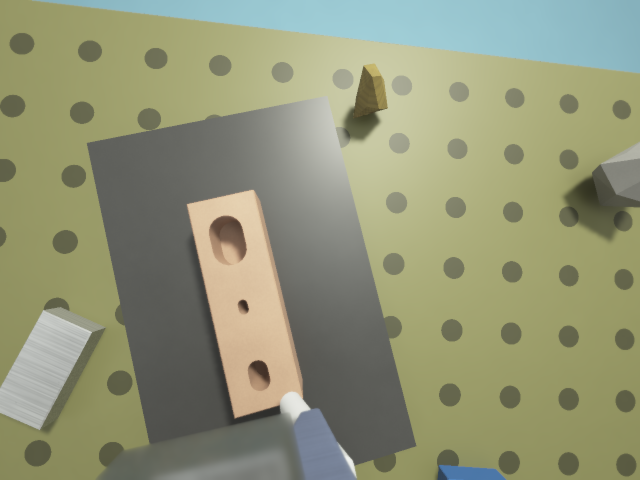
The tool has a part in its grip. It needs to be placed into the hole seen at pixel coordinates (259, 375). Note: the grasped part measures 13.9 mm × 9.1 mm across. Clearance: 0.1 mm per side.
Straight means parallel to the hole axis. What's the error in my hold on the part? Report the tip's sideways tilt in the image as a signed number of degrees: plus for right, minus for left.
-20.5°

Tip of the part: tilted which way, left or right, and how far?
20.5° to the left

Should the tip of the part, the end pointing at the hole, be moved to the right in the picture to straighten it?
Yes

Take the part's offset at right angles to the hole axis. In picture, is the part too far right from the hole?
Yes

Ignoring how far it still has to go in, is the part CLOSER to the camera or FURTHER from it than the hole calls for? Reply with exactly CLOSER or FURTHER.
FURTHER
